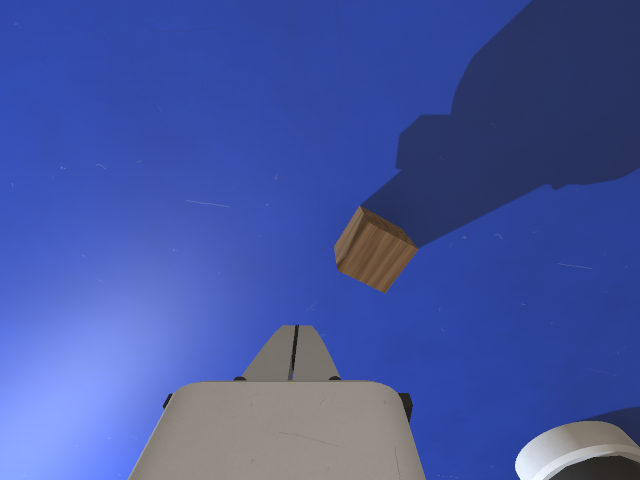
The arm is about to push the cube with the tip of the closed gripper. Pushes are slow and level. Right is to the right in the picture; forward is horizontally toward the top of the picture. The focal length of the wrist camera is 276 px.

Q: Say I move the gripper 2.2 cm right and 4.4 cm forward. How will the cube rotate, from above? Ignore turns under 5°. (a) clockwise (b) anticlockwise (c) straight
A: a

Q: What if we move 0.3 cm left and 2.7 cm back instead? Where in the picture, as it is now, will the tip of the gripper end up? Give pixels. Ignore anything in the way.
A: (293, 367)

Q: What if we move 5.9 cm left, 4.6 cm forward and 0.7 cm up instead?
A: (162, 261)

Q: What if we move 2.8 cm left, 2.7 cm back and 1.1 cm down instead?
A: (254, 354)

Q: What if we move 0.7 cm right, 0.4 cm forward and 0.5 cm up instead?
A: (310, 330)
